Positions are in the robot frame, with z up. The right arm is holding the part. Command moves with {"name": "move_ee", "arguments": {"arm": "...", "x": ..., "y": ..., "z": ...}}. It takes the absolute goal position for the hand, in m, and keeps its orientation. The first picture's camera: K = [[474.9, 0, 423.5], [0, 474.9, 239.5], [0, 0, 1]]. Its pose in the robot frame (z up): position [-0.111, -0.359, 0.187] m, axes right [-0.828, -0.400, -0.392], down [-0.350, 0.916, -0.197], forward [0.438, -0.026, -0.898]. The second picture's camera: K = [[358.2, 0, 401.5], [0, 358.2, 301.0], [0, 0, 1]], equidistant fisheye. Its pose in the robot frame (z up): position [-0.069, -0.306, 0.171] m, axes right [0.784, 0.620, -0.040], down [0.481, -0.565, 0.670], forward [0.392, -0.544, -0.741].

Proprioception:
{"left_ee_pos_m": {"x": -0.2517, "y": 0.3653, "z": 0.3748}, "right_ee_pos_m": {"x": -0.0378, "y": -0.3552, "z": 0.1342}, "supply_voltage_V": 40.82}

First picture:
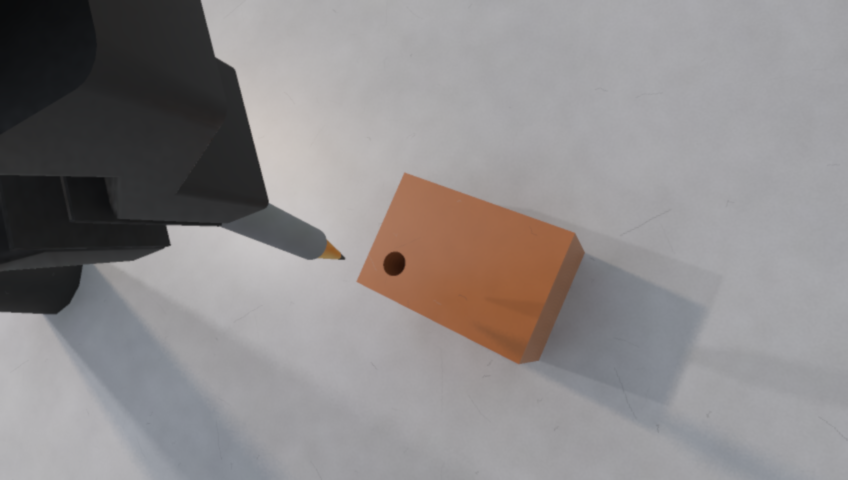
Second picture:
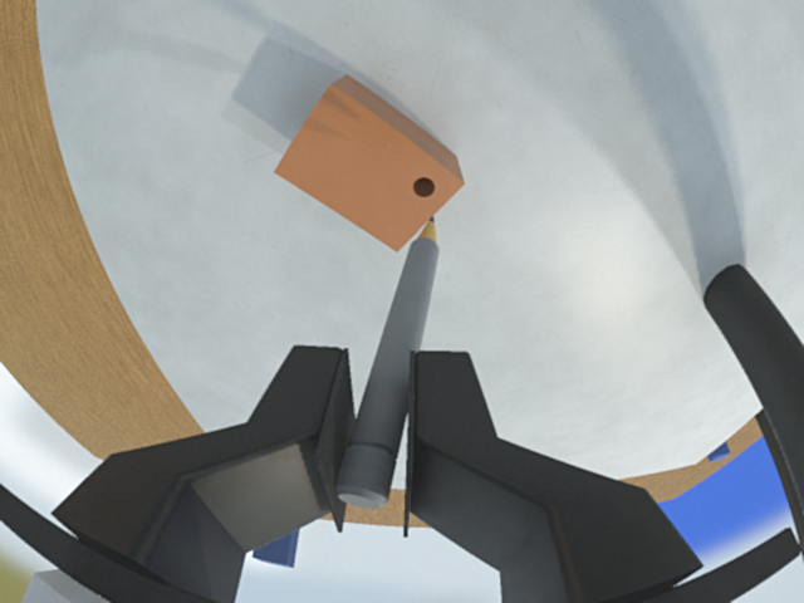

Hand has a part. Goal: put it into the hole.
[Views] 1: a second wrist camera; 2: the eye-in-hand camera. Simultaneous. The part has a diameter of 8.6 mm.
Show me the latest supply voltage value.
40.82 V
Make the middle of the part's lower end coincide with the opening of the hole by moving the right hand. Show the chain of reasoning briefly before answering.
Now at {"x": -0.0378, "y": -0.3552, "z": 0.1342}
Move by {"x": -0.0004, "y": -0.0034, "z": -0.0299}
x: -0.0378 - 0.0004 = -0.0382
y: -0.3552 - 0.0034 = -0.3586
z: 0.1342 - 0.0299 = 0.1043
=> {"name": "move_ee", "arguments": {"arm": "right", "x": -0.0382, "y": -0.3586, "z": 0.1043}}
